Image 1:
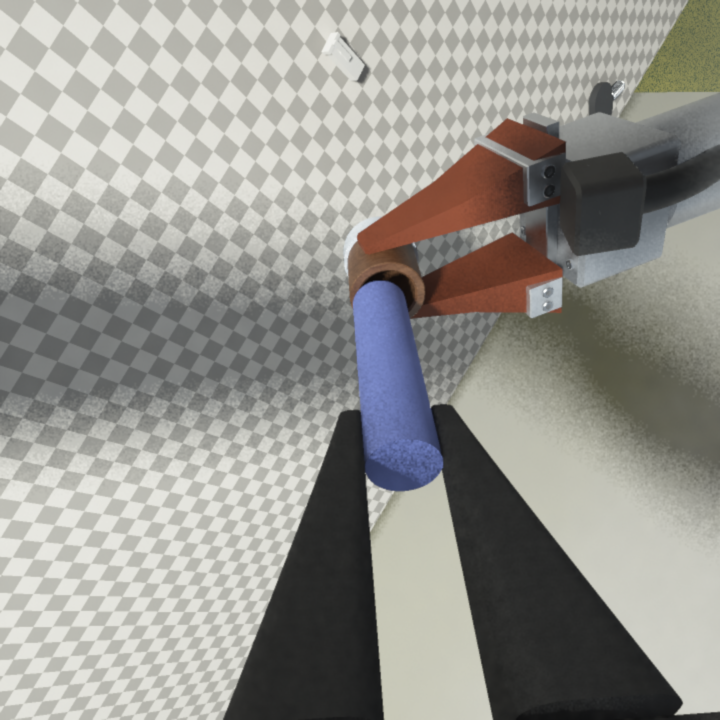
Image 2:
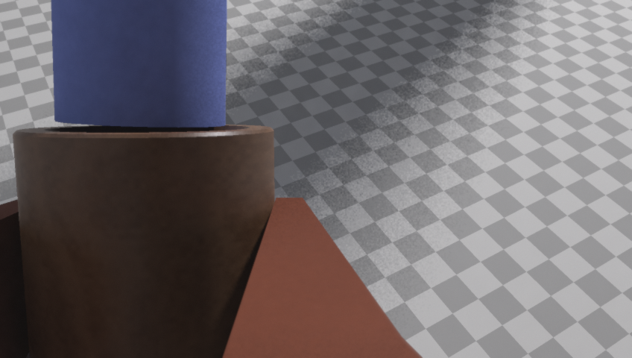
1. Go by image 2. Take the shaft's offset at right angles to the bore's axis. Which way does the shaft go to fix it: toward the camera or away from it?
Toward the camera, 4.9 mm.

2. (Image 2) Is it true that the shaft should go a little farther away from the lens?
No

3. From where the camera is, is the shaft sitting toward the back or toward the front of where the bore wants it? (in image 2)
back

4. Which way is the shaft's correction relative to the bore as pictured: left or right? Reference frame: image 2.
Right

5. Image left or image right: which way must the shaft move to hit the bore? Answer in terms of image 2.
Image right

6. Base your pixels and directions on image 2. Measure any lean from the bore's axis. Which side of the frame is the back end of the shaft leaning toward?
Right
